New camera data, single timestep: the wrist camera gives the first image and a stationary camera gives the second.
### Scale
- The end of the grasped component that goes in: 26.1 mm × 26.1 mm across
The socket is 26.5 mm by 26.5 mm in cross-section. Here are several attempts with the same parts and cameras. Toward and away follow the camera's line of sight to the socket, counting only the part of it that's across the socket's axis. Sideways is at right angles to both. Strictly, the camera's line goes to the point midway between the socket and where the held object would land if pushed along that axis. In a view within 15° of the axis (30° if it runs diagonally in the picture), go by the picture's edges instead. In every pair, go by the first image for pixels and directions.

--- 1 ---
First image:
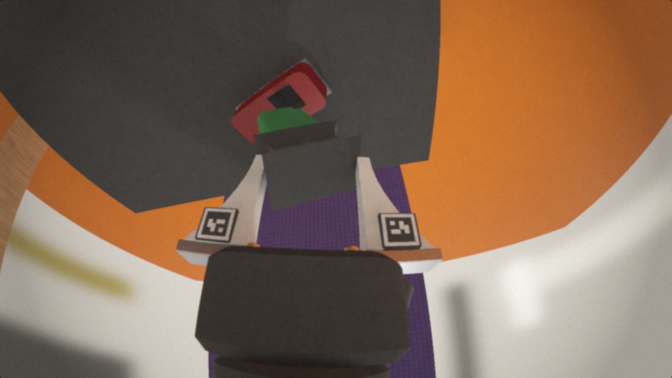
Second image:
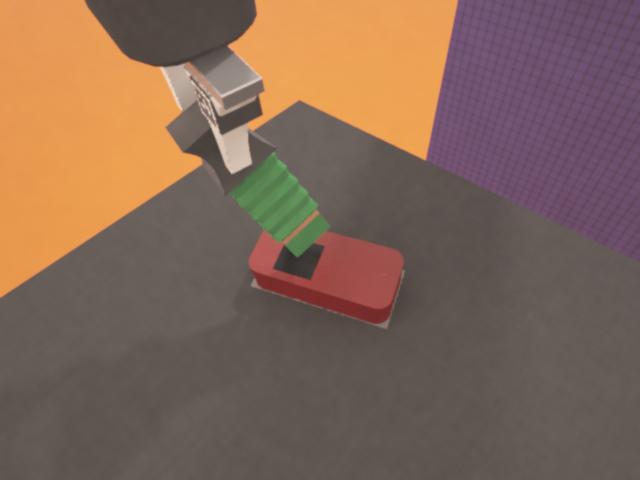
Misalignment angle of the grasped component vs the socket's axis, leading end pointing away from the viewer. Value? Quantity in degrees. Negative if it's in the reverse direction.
26
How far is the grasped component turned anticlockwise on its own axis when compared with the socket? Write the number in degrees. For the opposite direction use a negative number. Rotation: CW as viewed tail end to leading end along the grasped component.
-35
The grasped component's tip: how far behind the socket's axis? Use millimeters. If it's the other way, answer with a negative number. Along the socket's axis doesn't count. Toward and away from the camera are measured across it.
6.9
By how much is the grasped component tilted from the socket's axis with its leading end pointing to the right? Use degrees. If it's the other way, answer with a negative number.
-17
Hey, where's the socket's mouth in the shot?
x=286, y=101
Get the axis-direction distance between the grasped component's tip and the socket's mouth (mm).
27.3 mm

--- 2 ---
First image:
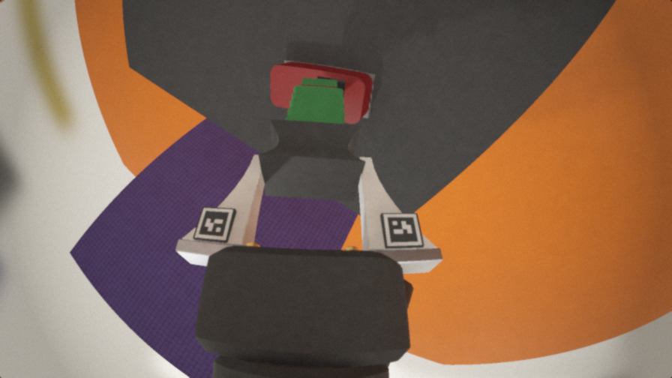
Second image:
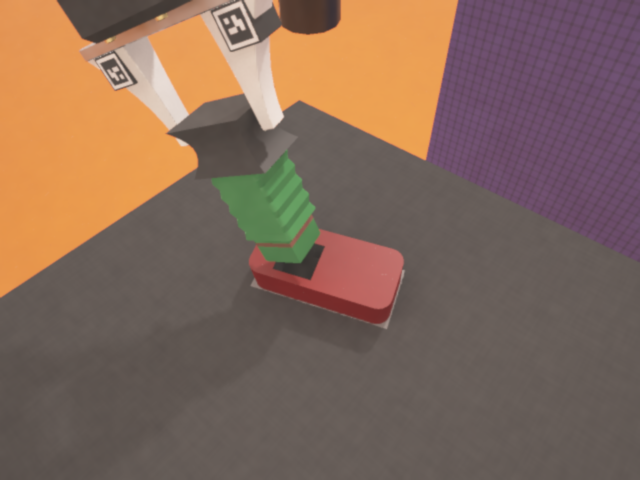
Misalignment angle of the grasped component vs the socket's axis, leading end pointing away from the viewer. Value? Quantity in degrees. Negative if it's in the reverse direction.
13
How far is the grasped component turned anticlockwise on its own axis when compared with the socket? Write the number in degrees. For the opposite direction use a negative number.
-3
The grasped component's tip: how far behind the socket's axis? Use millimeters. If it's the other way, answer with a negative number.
-1.9
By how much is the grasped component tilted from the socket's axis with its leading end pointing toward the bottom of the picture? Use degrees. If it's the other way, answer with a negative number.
-25
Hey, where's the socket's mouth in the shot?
x=329, y=92
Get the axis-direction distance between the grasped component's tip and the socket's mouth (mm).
19.9 mm

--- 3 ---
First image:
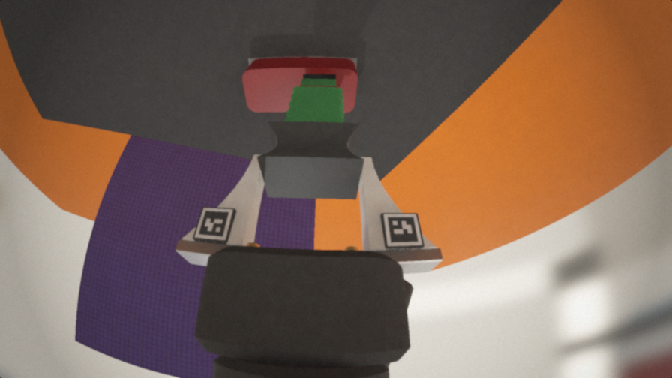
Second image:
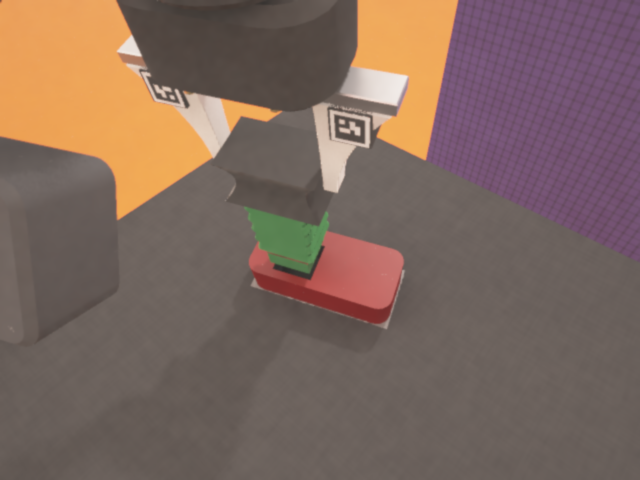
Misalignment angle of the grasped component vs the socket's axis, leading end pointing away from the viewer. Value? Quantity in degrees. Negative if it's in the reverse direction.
0
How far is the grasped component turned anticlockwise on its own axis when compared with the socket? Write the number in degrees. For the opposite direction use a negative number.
0
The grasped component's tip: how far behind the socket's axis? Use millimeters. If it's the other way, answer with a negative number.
0.0
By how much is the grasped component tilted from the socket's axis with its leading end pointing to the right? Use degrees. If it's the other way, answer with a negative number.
0
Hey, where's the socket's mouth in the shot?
x=319, y=88
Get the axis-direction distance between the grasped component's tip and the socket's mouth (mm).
7.5 mm

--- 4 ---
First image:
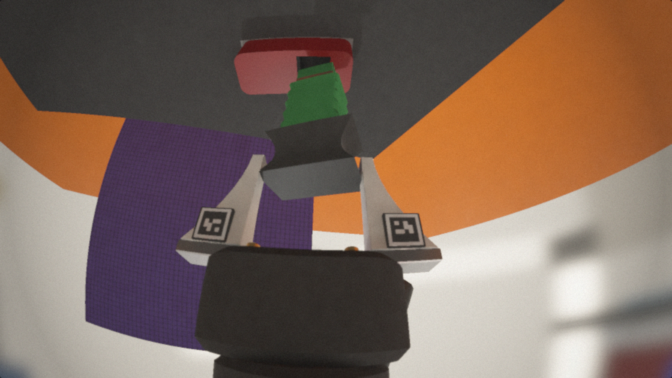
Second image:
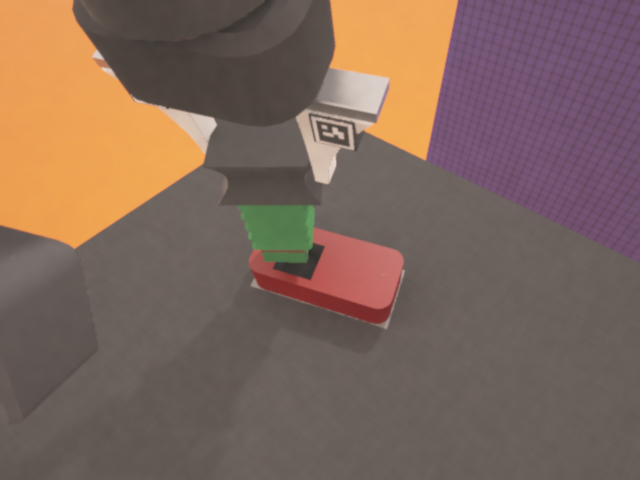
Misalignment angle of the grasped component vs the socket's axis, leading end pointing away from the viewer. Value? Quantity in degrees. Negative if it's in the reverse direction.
-1
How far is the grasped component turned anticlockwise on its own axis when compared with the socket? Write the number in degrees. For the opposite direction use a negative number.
18
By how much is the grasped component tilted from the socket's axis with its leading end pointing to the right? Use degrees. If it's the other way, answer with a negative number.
0
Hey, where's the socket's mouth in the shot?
x=313, y=70
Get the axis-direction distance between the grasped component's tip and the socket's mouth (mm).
11.6 mm
